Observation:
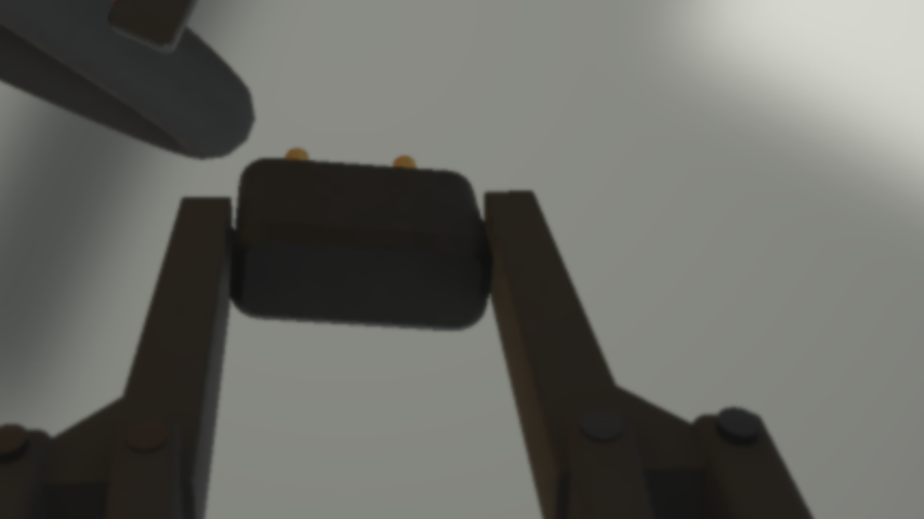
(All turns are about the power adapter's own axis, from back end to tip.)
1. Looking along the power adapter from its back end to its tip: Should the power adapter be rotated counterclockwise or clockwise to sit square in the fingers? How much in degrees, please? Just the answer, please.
counterclockwise, 6 deg

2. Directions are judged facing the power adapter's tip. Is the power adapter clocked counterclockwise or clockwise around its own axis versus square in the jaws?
counterclockwise
